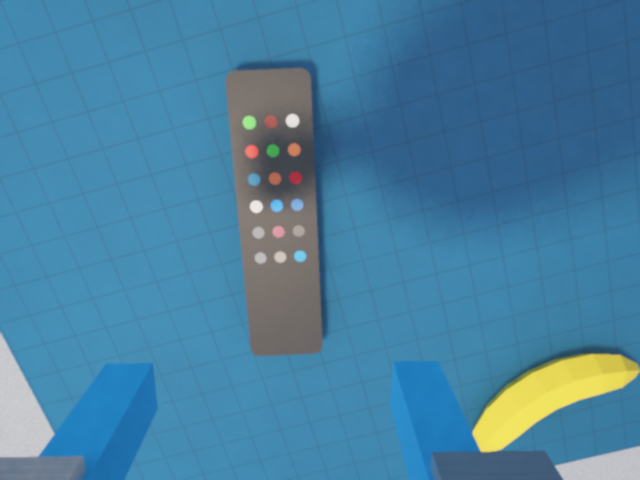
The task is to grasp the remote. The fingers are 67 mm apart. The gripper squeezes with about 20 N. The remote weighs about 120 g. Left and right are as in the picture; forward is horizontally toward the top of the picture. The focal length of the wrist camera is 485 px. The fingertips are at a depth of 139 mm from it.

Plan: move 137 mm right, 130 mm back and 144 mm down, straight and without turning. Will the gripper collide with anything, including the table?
No
